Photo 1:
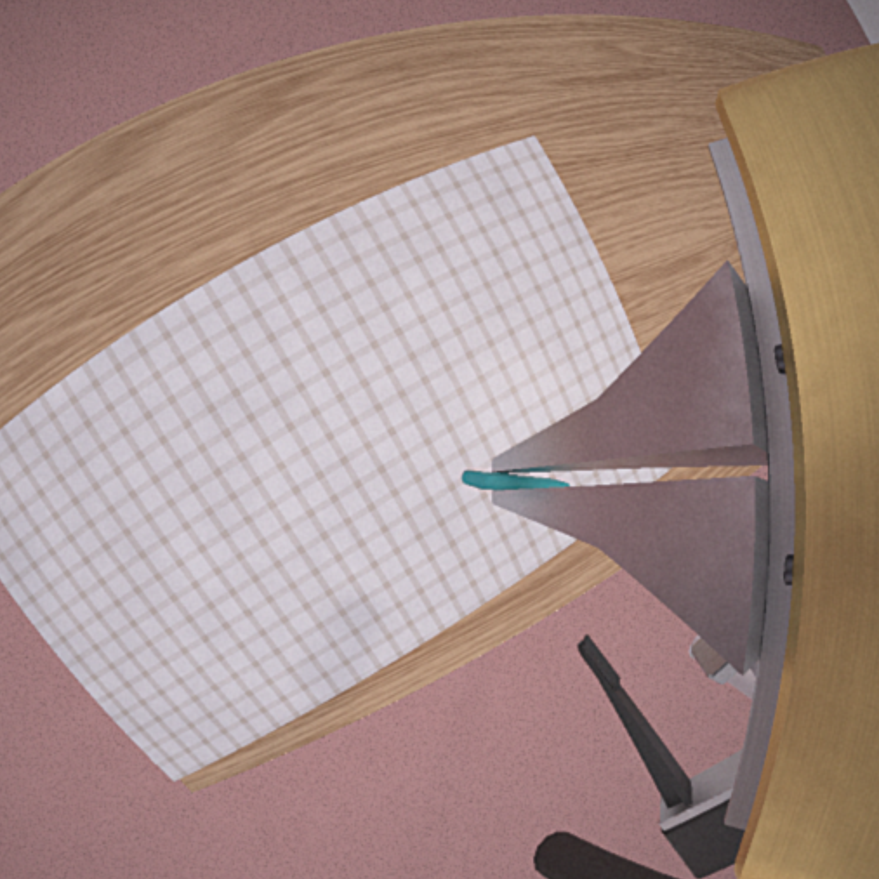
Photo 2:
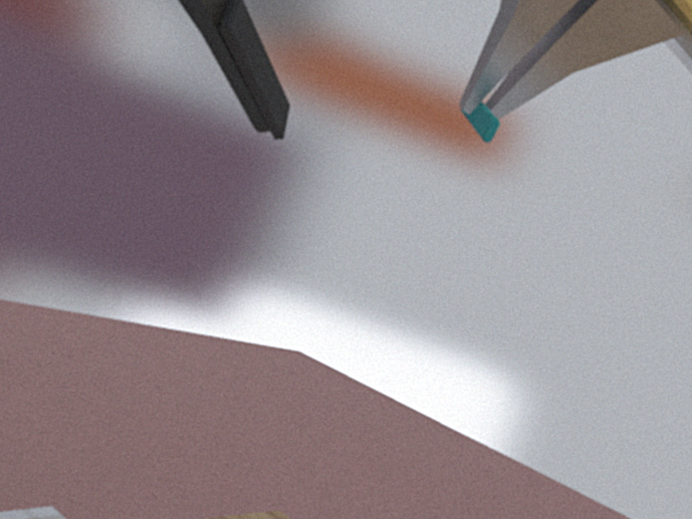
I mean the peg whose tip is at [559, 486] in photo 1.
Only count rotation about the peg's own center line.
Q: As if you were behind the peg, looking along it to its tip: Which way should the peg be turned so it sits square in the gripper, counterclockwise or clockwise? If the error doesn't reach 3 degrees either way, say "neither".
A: Counterclockwise
